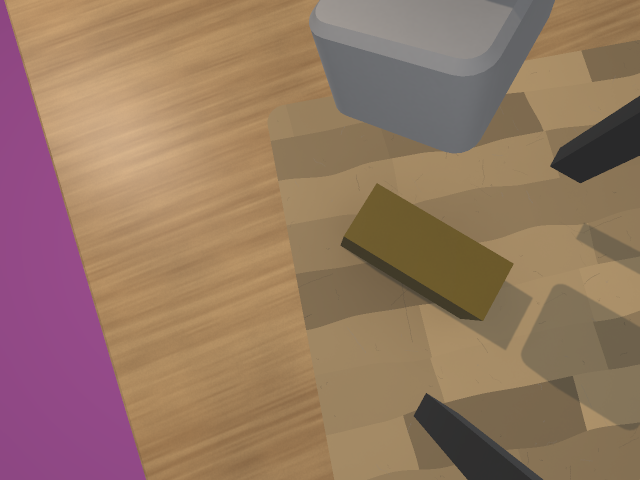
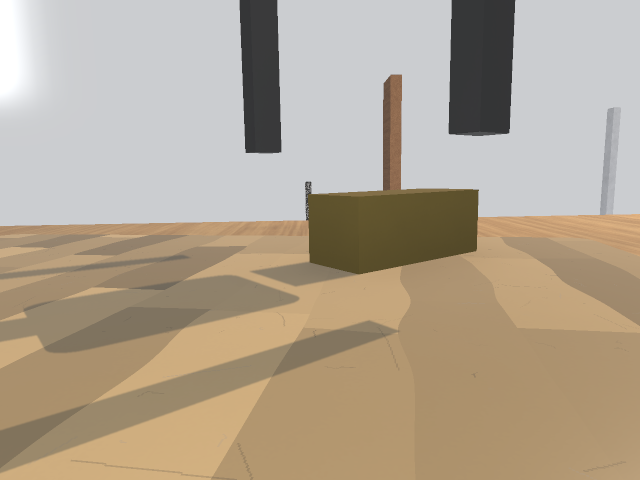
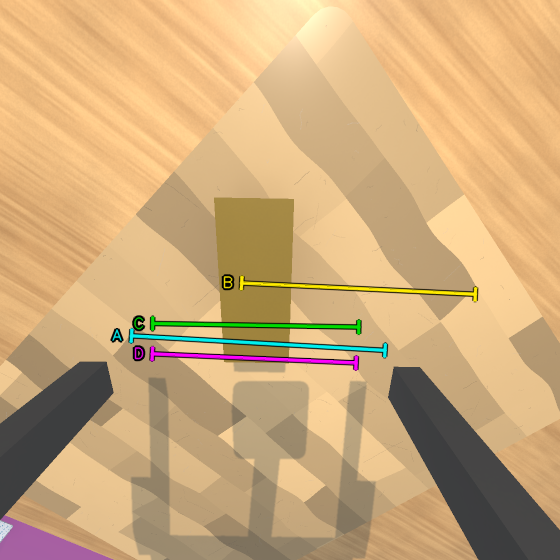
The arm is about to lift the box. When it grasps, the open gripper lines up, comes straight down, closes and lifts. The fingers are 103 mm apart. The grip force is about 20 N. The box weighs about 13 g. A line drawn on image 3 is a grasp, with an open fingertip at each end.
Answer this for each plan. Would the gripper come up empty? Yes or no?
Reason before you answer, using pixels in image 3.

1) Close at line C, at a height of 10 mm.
Open fingertips: (152, 323) and (358, 327)
Way in: clear.
The fingers overlap it by 17 mm from their tips.
Width at the pads: 28 mm
Once gripped, the pads press on it head-on.
Weight: about 13 g
Center of mass: (258, 279), 25 mm horizontally from the middle of where it's gripped
The pads can hold that.
Answer: No
